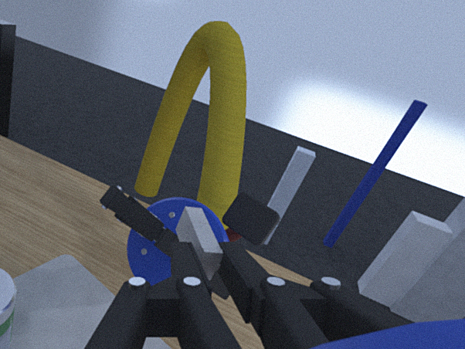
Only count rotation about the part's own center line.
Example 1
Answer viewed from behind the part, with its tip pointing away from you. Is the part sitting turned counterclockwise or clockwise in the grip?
clockwise
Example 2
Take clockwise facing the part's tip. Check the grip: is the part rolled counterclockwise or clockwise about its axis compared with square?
counterclockwise
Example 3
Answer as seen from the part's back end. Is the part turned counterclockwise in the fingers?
no
